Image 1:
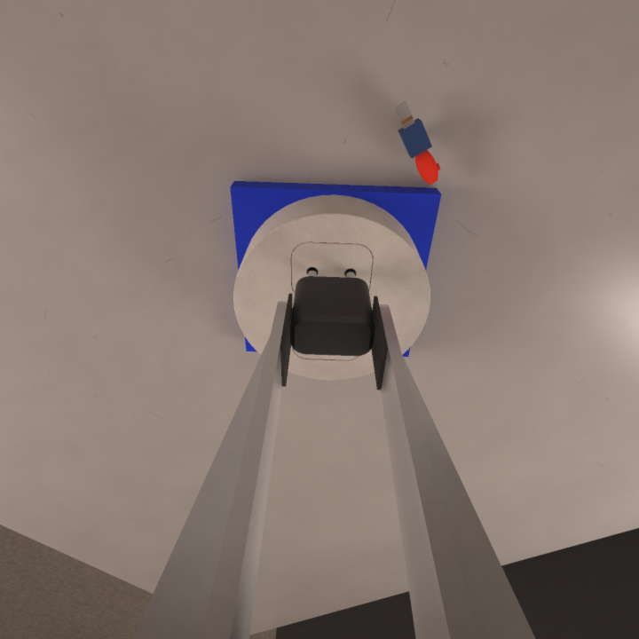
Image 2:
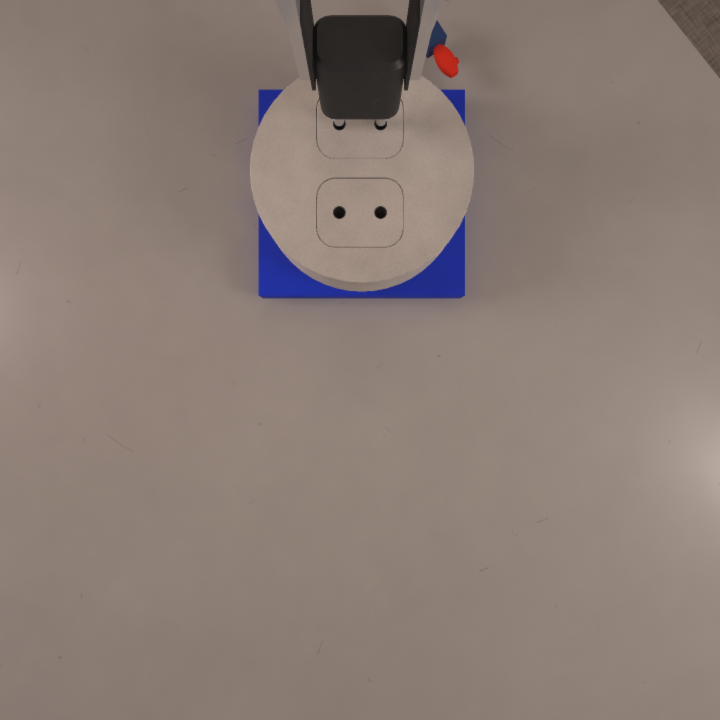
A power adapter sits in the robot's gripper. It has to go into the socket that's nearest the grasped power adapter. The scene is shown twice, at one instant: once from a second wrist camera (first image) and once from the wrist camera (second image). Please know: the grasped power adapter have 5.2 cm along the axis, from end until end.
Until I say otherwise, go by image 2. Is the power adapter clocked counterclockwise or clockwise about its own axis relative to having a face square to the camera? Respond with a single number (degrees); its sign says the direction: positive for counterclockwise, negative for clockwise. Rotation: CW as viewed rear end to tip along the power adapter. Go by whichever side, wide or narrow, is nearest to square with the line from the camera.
0
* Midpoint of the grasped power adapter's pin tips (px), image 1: (331, 274)
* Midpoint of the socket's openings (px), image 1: (331, 273)
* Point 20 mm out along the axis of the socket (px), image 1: (331, 293)
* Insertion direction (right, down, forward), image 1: [0.02, -0.57, 0.82]
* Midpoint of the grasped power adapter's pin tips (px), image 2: (360, 122)
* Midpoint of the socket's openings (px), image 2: (360, 124)
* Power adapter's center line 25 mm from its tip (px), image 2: (360, 88)
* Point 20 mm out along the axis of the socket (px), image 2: (360, 98)
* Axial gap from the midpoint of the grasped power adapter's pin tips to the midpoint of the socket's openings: 2 mm
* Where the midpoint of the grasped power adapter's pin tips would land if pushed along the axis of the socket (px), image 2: (360, 124)
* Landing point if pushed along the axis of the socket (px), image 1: (331, 273)
